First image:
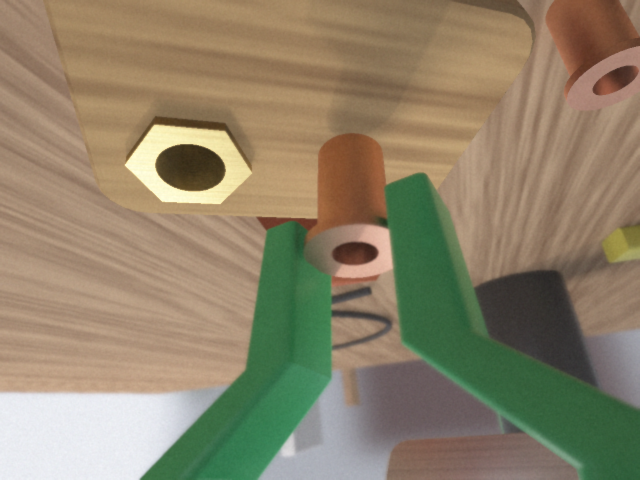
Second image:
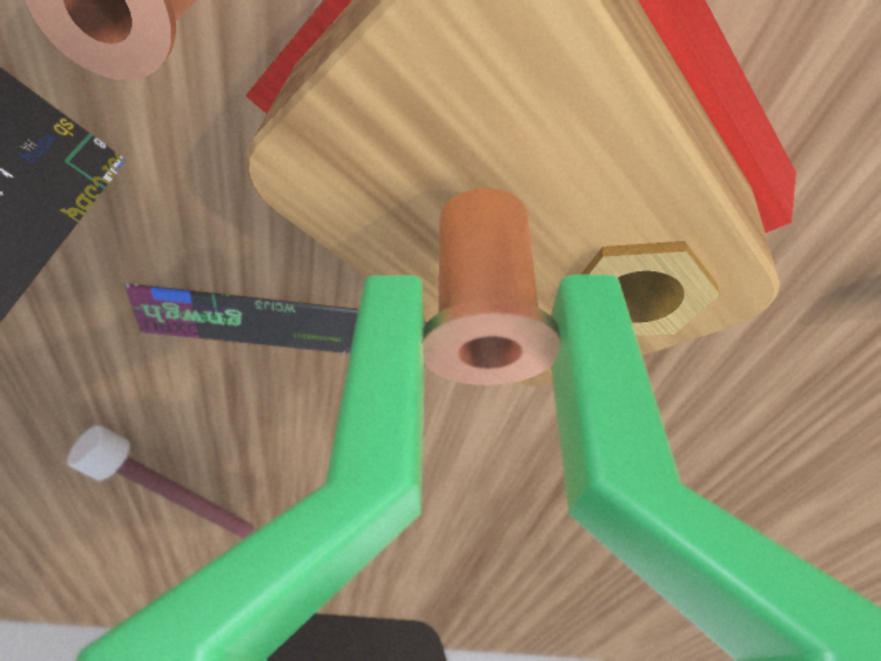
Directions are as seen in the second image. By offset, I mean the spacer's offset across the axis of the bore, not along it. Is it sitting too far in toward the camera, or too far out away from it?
Too far in toward the camera
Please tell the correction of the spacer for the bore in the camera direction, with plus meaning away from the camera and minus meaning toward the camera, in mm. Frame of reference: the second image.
+20.7 mm
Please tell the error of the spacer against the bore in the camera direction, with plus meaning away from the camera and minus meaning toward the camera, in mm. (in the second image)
-20.7 mm
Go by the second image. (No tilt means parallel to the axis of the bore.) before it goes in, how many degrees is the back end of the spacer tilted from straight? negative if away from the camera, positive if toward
-5°
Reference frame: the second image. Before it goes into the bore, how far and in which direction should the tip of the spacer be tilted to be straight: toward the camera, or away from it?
5° away from the camera
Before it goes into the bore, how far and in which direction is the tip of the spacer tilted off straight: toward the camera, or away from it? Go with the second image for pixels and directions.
5° toward the camera
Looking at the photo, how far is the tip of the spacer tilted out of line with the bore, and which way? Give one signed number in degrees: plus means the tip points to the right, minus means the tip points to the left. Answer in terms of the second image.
-7°
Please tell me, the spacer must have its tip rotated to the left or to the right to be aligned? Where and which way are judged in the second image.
To the right.
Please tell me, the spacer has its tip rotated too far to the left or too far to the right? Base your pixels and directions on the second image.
Too far to the left.
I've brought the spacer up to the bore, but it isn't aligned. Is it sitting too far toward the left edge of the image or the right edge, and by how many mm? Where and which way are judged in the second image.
The left edge, 24.3 mm
